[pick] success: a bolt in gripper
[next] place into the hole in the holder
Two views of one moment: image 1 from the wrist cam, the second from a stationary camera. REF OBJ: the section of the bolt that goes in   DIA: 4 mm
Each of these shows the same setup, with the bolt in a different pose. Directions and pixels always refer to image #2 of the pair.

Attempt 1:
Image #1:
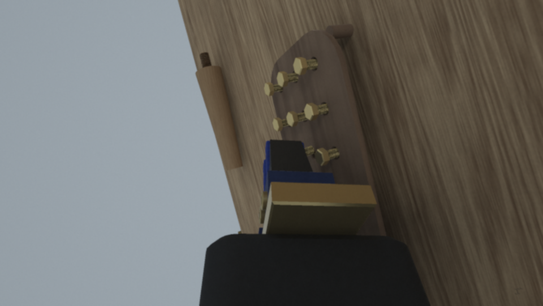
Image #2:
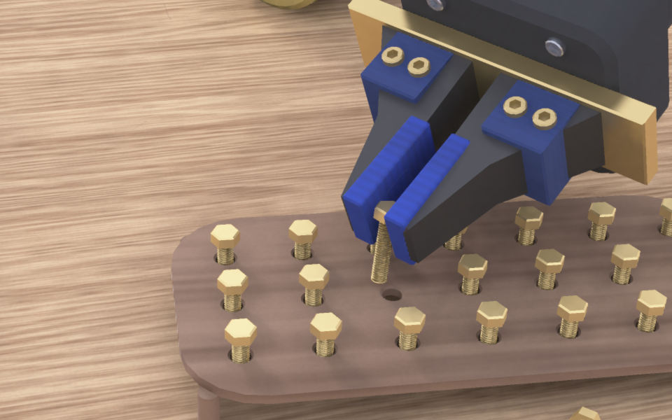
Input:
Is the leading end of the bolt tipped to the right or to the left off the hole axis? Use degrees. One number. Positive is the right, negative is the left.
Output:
-4
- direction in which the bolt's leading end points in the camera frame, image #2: [-0.11, 0.87, 0.49]

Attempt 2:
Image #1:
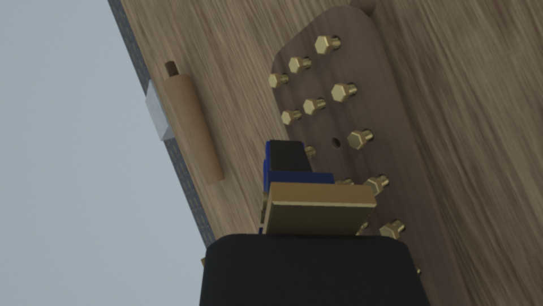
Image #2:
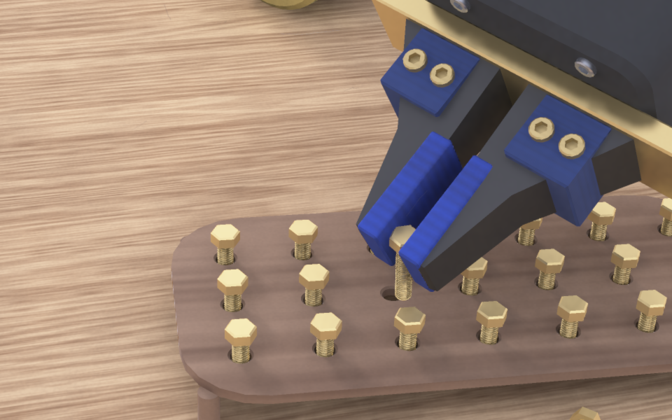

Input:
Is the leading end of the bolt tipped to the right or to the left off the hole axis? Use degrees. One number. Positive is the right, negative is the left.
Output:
+2
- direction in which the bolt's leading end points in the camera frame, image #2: [0.01, 0.70, 0.72]

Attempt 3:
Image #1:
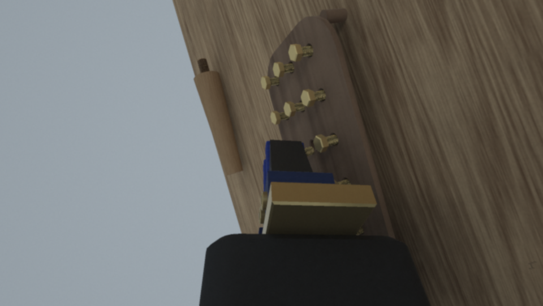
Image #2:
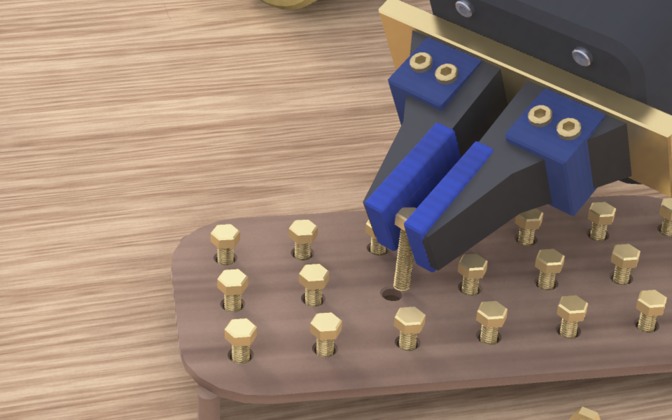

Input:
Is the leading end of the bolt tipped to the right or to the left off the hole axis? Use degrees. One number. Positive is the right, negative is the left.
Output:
-2
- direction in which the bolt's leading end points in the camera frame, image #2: [-0.09, 0.88, 0.48]

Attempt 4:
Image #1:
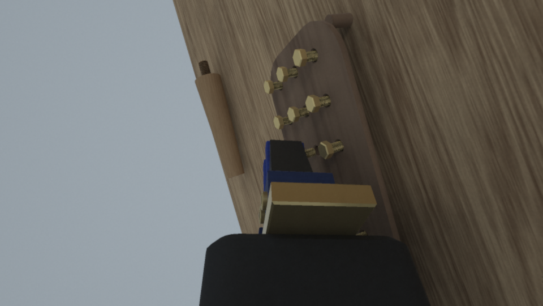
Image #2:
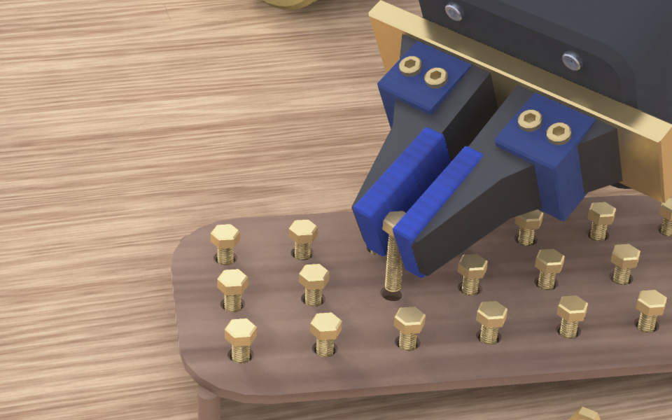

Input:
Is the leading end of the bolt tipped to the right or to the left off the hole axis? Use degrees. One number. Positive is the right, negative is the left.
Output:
0
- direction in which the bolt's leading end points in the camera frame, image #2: [-0.04, 0.82, 0.57]
